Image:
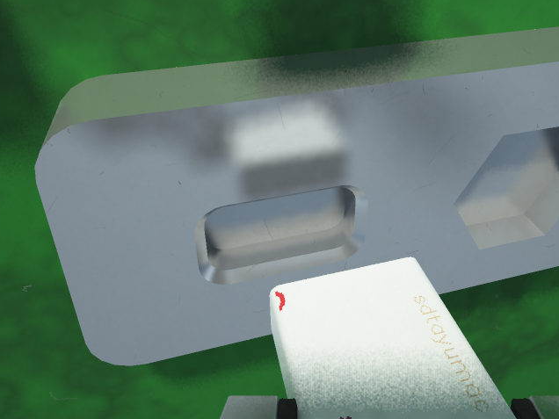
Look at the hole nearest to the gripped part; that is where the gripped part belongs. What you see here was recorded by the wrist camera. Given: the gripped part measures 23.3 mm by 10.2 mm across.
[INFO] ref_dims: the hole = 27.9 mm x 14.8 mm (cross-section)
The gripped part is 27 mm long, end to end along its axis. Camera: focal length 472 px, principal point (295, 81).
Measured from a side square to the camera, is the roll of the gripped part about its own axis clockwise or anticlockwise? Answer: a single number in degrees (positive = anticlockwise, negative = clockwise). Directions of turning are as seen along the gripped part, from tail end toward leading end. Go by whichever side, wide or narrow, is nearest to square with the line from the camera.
-17.7
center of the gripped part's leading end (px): (344, 293)
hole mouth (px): (285, 235)
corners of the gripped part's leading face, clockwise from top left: (268, 285), (416, 253), (410, 299), (270, 333)
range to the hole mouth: 8.9 cm
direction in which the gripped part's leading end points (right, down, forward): [-0.25, -0.42, 0.87]
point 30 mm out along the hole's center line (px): (340, 405)
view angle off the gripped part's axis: 53.2 degrees
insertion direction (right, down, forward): [-0.25, -0.42, 0.87]
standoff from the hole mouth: 15.3 mm
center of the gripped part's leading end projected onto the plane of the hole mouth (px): (315, 225)
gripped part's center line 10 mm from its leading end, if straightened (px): (369, 353)
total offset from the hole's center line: 5.9 mm
